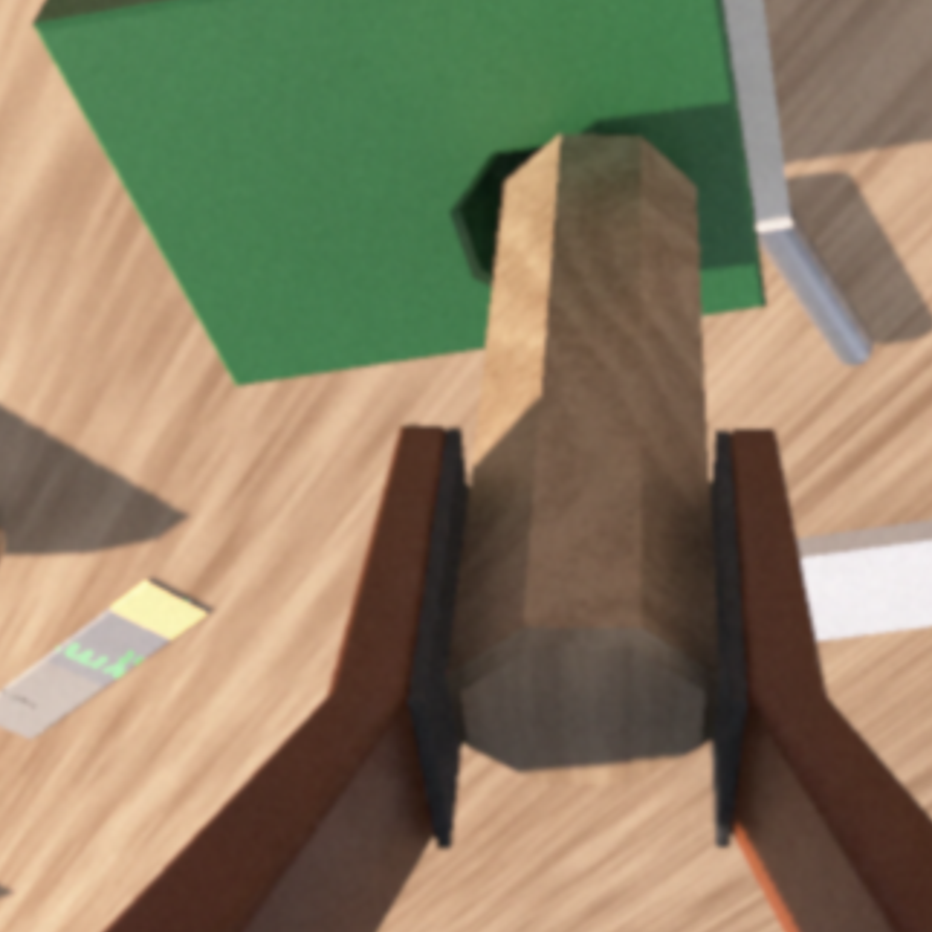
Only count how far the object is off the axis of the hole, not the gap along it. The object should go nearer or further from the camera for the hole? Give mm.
Further, 4.1 mm.
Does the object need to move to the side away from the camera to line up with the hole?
Yes
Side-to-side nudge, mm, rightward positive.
-5.1 mm
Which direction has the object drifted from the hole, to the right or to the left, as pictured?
It has drifted to the right.
